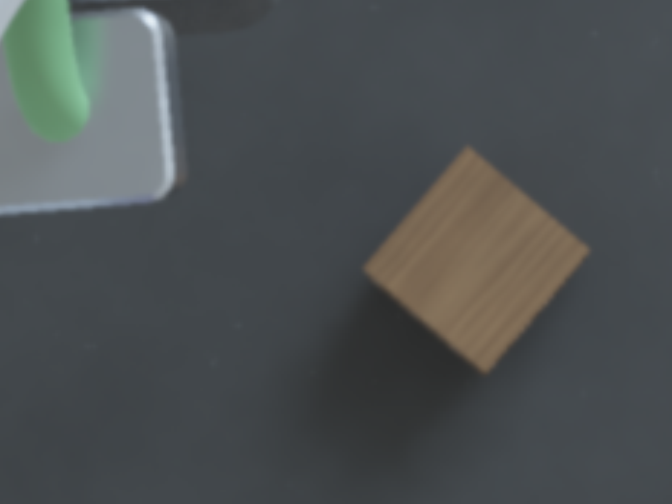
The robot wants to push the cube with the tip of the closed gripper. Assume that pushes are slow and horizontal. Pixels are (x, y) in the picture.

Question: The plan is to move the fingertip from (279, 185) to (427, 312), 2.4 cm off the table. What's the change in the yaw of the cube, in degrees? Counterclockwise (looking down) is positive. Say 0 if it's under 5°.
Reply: 42
